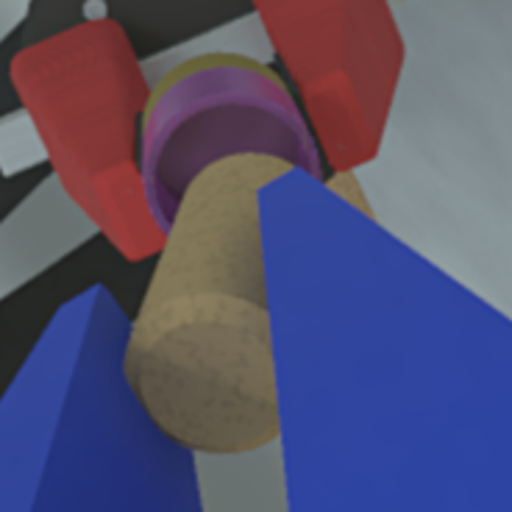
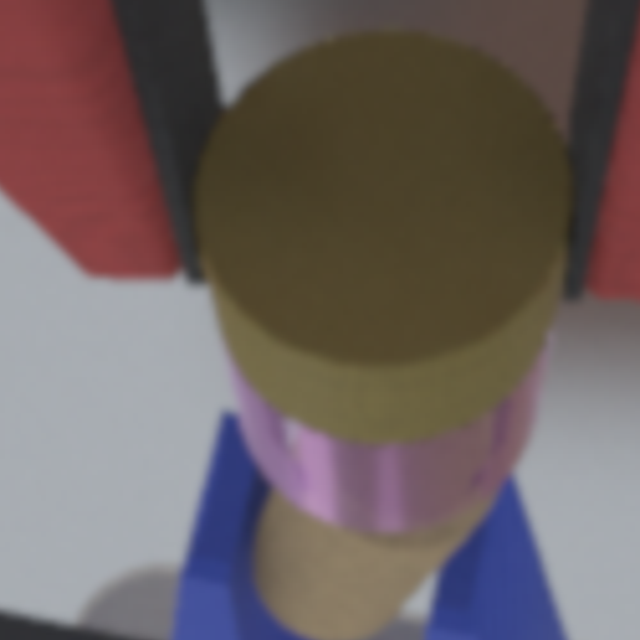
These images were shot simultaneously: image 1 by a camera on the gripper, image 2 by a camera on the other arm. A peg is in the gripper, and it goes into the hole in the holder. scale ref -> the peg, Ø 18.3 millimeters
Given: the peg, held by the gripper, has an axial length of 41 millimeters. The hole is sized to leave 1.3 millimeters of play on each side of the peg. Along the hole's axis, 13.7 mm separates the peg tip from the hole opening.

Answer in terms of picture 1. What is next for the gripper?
Swing the peg's back end 12° right and 4° closer to the camera, pivoting on its tip. Move the peg 2 mm left and 1 mm closer to the camera. Then guide it straight in.
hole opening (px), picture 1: (232, 180)
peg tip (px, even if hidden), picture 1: (255, 216)
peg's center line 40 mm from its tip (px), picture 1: (213, 380)
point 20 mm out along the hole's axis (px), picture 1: (243, 225)
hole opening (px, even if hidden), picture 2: (388, 391)
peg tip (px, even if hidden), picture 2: (408, 442)
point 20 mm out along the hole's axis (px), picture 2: (391, 484)
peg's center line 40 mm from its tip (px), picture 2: (331, 562)
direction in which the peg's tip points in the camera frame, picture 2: [0.14, -0.24, -0.96]
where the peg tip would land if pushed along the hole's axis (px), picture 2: (408, 375)
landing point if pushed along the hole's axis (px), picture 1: (247, 185)
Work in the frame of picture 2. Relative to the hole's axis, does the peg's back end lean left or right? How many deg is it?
left, 12°
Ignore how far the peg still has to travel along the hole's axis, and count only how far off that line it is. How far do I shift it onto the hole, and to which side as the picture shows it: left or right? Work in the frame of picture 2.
2 mm to the left
